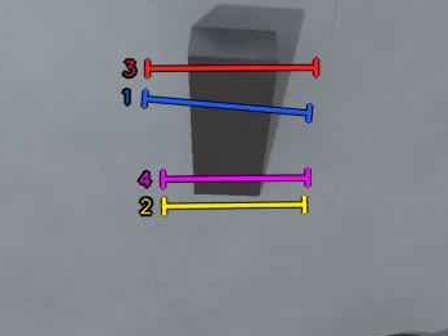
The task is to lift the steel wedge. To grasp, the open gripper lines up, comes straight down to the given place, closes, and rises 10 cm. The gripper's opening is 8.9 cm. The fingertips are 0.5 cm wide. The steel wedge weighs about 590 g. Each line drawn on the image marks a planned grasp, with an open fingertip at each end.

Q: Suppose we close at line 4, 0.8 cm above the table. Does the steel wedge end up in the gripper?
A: No.
